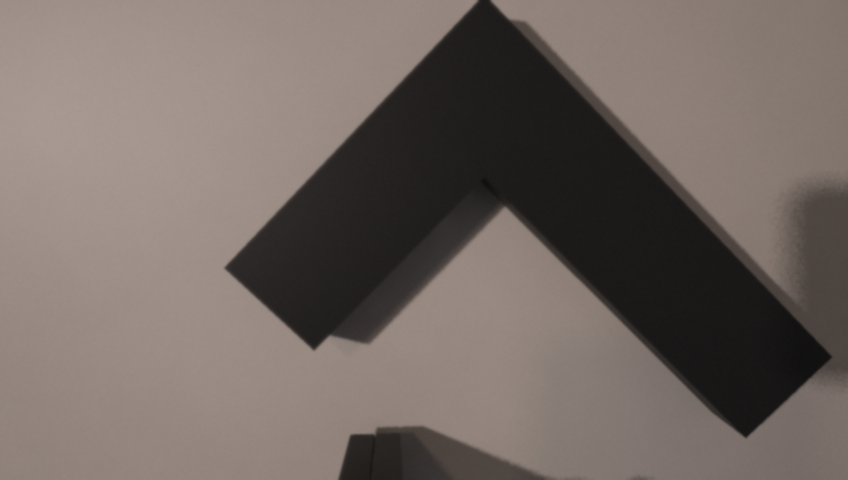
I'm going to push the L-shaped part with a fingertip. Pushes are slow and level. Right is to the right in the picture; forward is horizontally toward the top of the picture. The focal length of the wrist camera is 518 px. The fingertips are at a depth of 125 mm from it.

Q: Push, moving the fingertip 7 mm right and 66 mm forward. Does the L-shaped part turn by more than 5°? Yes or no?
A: Yes
